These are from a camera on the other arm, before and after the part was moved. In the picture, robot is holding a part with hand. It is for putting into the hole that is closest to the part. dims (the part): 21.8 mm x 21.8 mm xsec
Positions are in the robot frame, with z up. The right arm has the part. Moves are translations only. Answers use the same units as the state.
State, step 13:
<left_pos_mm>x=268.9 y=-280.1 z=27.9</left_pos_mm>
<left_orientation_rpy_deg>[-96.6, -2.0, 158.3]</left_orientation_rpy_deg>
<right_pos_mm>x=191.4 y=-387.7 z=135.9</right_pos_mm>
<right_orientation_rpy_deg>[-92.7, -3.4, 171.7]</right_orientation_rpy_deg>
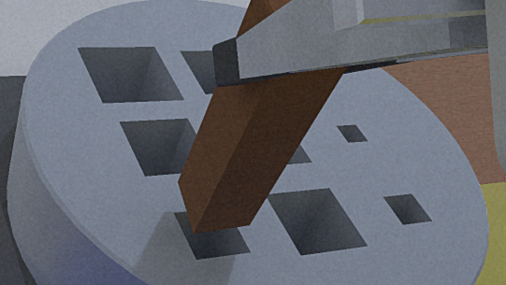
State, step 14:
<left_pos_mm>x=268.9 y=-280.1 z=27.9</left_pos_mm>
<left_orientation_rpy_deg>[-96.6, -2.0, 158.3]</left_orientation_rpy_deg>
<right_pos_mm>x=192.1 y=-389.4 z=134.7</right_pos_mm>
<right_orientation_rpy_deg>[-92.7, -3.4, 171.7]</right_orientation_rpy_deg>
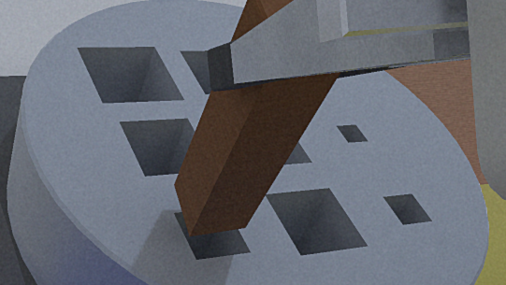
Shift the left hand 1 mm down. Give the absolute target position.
x=268.9 y=-280.1 z=26.9
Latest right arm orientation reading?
[-92.7, -3.4, 171.7]
